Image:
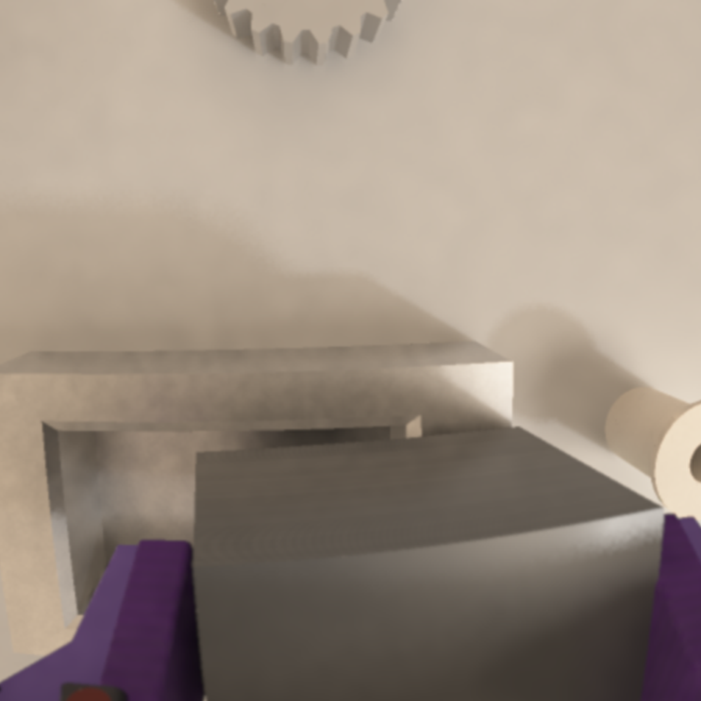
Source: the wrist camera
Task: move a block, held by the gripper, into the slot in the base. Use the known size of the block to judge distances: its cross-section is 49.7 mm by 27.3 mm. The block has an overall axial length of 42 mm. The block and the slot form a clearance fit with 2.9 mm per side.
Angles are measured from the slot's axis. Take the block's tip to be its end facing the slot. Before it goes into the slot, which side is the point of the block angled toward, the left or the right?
It's angled toward the left.

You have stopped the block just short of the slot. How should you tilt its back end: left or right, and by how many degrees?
Left, 6.6°

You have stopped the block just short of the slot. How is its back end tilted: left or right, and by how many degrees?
Right, 6.6°

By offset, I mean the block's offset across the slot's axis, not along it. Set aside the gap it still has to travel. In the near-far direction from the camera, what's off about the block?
It's too near the camera.

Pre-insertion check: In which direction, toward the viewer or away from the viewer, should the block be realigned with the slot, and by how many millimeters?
Away from the viewer, 3 mm

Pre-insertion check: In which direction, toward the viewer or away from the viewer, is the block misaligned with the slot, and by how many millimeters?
Toward the viewer, 3 mm

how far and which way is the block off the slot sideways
21 mm right
